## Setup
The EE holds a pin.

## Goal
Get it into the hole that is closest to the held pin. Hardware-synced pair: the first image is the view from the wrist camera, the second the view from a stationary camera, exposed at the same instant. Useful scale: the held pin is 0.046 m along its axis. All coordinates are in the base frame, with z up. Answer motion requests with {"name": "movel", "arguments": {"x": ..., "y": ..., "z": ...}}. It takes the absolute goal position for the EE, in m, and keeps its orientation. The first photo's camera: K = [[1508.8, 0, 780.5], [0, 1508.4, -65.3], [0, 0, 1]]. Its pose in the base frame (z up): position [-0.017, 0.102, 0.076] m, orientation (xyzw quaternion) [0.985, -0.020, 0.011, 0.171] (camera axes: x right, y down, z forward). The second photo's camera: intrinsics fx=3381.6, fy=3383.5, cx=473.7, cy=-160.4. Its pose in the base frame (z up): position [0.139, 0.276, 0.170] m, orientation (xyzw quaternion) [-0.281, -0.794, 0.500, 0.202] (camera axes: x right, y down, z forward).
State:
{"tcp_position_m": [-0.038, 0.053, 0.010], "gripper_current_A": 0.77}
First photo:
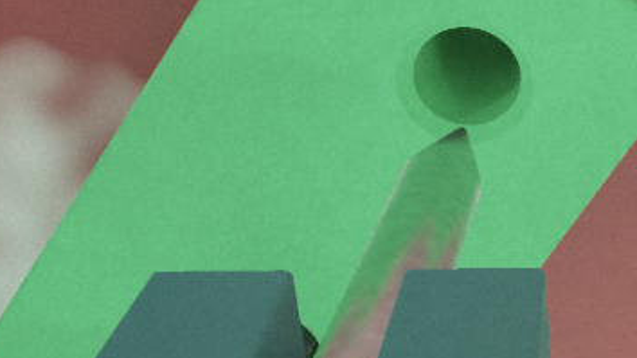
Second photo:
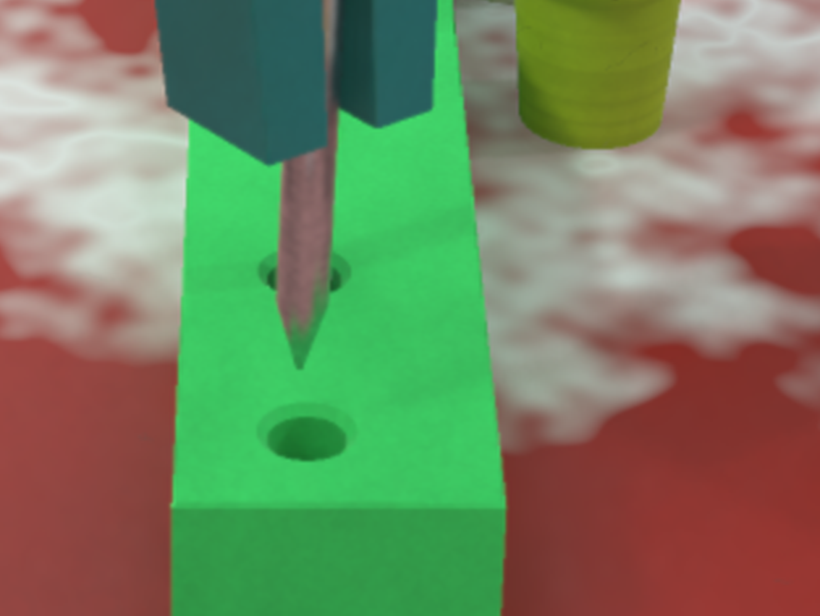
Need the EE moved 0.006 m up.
{"name": "movel", "arguments": {"x": -0.038, "y": 0.053, "z": 0.016}}
